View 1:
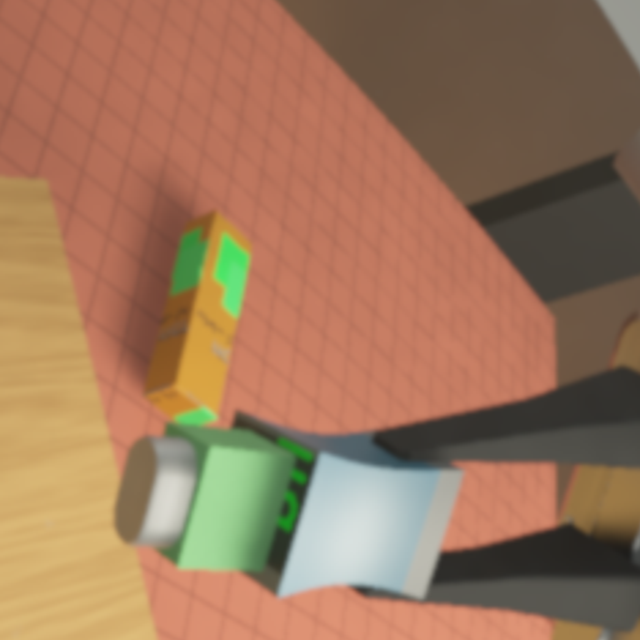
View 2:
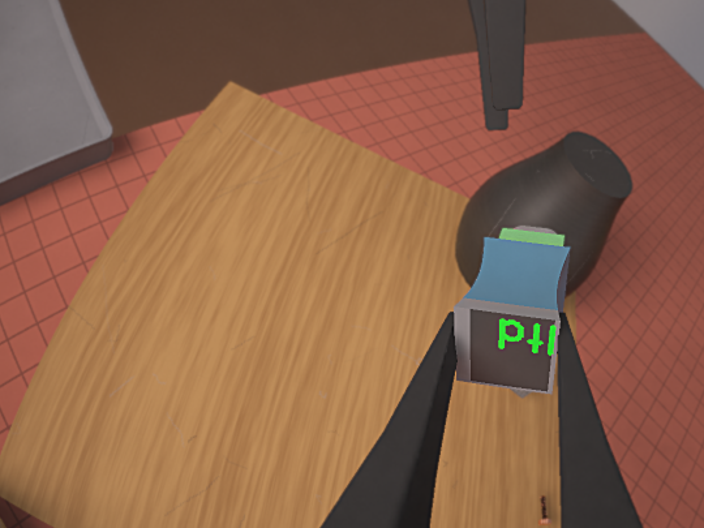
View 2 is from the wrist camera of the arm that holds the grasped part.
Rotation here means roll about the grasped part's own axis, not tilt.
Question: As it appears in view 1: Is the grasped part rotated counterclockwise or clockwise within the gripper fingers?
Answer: counterclockwise
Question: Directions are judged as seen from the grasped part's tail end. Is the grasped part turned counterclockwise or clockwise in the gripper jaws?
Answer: clockwise
